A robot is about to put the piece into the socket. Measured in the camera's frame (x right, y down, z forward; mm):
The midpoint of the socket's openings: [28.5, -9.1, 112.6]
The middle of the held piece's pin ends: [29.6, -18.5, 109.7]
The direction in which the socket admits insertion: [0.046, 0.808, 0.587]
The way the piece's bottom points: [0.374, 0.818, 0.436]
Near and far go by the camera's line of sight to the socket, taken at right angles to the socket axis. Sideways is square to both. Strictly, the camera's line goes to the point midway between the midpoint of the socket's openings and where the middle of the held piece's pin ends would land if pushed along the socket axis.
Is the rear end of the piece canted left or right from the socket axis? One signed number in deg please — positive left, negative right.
20.7

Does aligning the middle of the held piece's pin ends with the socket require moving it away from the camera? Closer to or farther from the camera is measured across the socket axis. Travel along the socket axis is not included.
no

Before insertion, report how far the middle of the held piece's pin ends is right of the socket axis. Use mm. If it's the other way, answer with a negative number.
0.7

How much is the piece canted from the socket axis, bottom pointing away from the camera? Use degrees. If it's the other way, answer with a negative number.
-2.3
